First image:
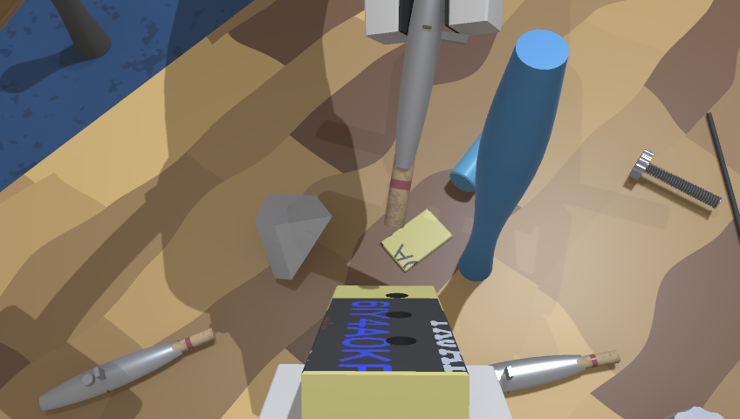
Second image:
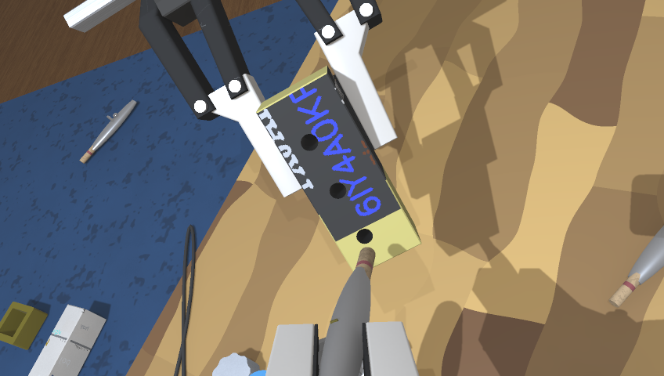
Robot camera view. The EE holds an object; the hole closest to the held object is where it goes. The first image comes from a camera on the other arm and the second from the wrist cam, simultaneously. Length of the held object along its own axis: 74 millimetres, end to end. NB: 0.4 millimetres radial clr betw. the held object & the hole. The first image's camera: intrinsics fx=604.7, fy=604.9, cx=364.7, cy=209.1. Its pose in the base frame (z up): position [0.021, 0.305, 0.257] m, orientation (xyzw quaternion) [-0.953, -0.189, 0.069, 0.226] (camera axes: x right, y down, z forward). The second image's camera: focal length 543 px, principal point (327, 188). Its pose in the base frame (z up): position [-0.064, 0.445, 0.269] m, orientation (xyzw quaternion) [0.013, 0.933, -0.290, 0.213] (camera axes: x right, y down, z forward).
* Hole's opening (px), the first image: (397, 295)
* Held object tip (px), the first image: (393, 225)
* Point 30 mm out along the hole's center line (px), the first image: (397, 177)
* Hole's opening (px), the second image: (364, 236)
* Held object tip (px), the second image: (367, 253)
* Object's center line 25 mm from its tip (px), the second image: (357, 293)
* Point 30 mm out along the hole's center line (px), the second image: (370, 277)
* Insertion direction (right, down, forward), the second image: [0.00, -0.33, 0.94]
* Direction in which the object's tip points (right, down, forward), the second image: [0.18, -0.34, 0.93]
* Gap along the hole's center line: 18 mm
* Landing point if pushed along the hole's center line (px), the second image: (364, 231)
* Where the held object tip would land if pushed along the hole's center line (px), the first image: (393, 296)
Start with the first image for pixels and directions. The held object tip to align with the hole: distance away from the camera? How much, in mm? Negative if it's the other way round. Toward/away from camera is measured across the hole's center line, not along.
2
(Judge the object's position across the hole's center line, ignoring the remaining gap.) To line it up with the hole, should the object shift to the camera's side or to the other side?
the other side
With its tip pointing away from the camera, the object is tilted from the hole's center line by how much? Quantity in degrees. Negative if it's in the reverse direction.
4.4
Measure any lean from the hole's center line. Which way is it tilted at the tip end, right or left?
left
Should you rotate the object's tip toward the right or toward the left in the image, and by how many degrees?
Toward the right, 9.1°
